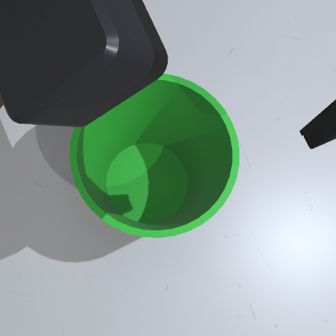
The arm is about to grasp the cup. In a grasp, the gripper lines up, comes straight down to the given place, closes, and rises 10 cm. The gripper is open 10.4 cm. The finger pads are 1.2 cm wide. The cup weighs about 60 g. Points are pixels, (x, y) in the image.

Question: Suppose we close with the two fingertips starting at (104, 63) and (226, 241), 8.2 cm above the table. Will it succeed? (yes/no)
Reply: no
